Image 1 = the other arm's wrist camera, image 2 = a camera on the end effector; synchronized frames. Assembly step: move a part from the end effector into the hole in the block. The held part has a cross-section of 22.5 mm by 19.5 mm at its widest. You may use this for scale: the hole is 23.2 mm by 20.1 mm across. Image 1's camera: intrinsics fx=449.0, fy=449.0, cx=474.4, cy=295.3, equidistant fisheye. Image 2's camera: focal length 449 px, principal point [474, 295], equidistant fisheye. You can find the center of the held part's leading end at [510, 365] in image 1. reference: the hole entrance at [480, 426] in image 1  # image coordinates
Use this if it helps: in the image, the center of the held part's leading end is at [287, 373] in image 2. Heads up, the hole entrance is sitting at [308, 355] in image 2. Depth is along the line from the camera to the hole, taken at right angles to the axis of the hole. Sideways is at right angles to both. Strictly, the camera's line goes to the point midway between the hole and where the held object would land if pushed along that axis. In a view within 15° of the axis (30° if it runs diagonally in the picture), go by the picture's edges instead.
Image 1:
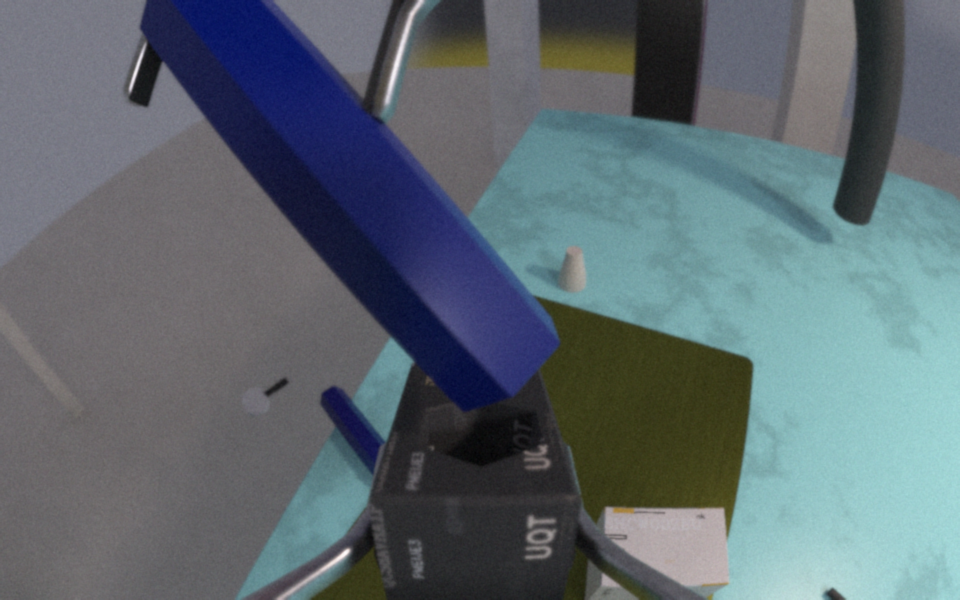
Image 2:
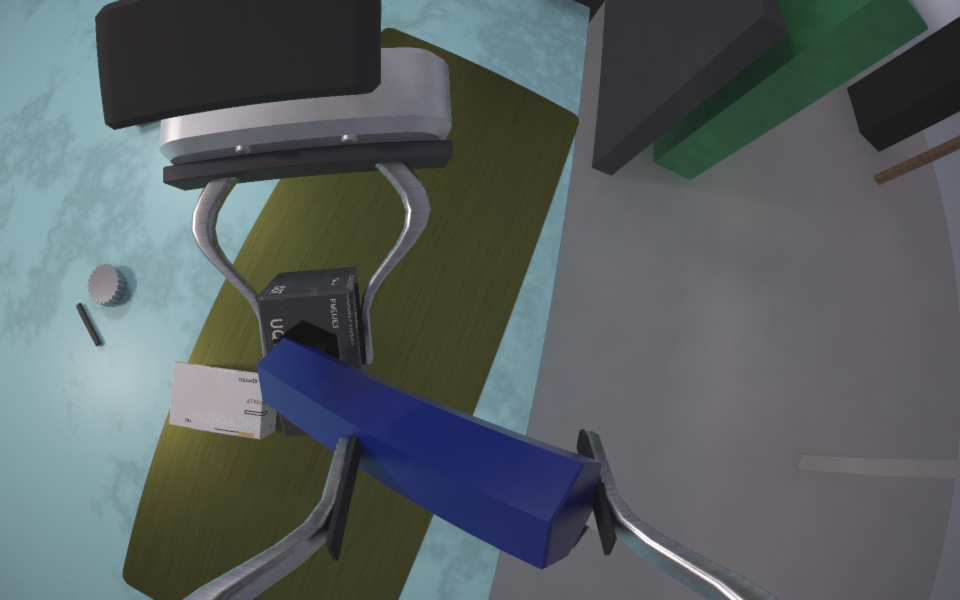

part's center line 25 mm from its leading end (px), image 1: [410, 253]
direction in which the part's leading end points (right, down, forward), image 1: [0.64, 0.74, 0.19]
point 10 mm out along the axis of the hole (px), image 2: [304, 368]
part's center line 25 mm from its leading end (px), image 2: [335, 401]
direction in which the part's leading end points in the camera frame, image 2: [-0.79, -0.16, 0.59]
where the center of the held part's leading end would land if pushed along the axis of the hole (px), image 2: [293, 357]
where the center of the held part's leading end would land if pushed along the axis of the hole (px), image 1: [508, 425]
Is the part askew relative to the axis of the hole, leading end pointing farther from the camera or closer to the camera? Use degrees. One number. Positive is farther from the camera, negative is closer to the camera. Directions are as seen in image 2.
21
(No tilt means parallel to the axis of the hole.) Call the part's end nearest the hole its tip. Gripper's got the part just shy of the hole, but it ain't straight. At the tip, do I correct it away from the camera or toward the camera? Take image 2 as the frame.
Toward
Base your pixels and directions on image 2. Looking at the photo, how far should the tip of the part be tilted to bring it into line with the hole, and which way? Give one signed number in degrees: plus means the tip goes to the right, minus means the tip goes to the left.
35°
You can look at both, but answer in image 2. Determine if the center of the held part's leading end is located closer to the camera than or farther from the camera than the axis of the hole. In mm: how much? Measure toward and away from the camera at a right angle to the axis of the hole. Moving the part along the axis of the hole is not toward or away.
2.7 mm farther
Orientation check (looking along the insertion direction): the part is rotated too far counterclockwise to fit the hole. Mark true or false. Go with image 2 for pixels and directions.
False
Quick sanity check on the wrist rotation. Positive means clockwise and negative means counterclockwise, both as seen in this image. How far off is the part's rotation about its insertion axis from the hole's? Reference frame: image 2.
3°
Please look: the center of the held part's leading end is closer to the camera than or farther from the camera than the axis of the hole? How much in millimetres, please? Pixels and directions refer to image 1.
0.6 mm farther
